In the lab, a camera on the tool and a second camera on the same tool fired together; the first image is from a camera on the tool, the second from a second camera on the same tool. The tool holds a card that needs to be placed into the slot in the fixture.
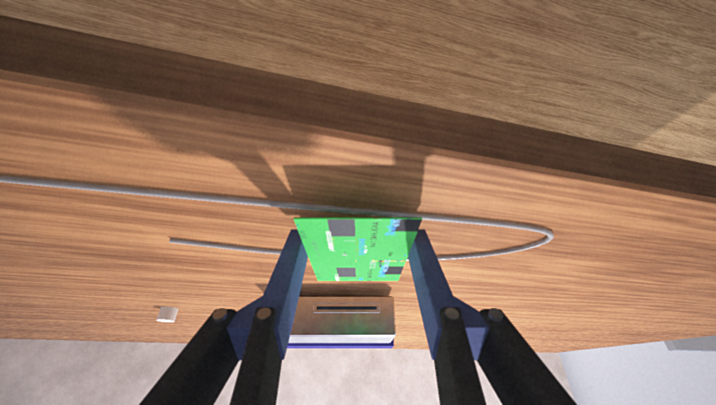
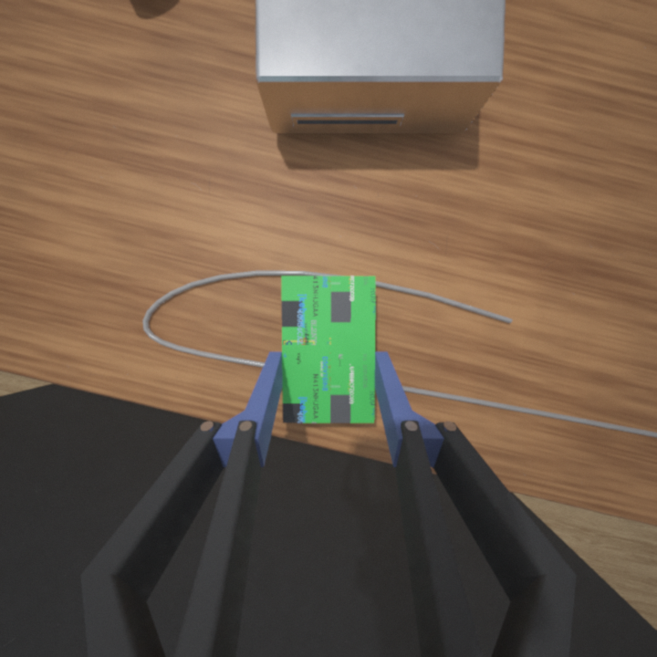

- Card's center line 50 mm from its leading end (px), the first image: [357, 251]
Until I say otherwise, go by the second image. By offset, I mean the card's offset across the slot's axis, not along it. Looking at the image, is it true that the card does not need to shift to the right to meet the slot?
No
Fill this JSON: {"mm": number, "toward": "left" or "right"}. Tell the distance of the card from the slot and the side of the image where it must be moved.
{"mm": 10, "toward": "right"}
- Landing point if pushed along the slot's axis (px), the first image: [357, 308]
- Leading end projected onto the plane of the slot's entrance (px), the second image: [328, 120]
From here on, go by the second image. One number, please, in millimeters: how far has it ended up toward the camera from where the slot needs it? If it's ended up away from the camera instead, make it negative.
+1 mm
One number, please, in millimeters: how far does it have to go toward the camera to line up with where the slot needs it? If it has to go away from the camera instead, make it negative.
-1 mm
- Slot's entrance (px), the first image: [346, 307]
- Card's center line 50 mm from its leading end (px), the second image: [328, 362]
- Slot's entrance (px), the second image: [347, 122]
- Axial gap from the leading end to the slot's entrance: 0.086 m
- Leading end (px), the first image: [357, 280]
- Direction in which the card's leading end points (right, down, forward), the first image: [0.00, 0.54, 0.84]
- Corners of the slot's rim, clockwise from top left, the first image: [316, 306], [376, 306], [376, 309], [316, 309]
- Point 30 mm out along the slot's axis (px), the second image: [347, 177]
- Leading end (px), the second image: [328, 276]
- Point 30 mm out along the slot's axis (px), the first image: [345, 299]
